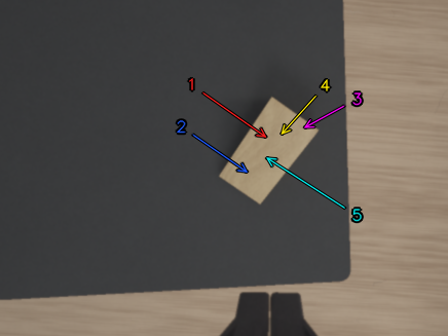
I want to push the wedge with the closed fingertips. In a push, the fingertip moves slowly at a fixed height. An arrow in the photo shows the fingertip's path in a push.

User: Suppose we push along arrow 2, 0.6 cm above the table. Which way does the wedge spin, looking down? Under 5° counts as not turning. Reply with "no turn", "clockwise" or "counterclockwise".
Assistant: counterclockwise
